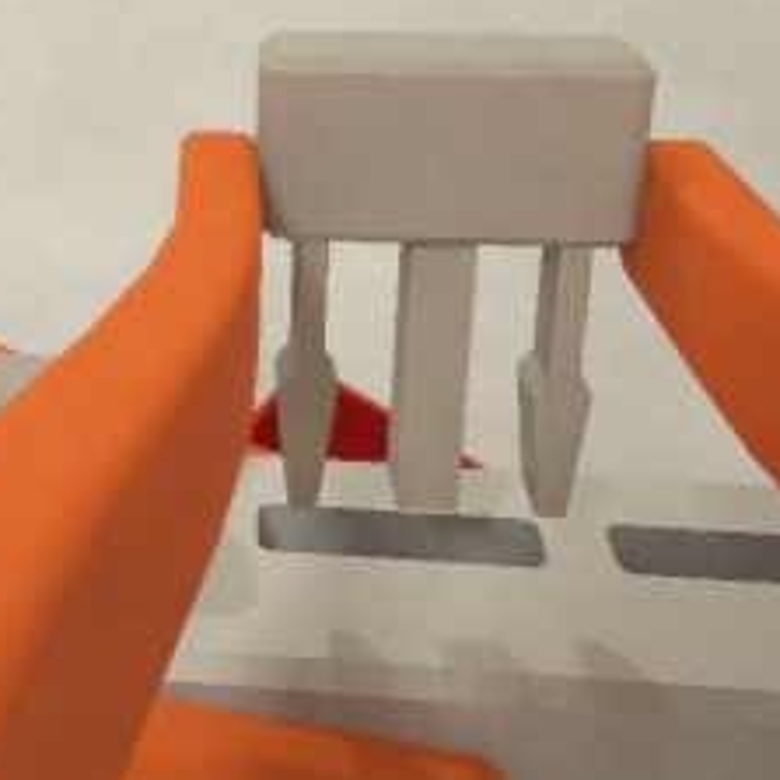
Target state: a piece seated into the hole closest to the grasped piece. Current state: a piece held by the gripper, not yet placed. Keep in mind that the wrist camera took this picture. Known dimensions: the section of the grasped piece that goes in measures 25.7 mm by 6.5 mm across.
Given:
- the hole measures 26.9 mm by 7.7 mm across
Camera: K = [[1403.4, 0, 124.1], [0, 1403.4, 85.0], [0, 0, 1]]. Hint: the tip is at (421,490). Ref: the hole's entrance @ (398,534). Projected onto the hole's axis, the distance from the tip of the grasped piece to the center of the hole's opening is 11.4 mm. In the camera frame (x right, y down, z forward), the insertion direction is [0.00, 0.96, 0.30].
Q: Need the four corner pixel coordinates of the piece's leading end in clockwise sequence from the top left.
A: (284,465), (549,474), (567,518), (287,507)
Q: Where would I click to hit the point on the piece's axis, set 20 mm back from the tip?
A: (435,277)
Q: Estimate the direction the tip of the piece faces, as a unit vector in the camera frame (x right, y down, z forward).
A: [0.00, 0.96, 0.30]
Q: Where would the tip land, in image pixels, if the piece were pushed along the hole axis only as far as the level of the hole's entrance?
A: (413,603)
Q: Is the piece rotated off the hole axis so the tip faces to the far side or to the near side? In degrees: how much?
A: 0.0 degrees
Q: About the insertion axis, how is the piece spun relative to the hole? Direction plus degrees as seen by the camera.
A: CCW 2.5°
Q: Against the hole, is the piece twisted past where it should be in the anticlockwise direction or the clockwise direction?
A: anticlockwise
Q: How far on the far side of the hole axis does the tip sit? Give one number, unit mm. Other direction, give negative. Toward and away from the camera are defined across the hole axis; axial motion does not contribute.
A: -10.0
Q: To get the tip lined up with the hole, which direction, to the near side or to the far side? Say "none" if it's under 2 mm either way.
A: Far side
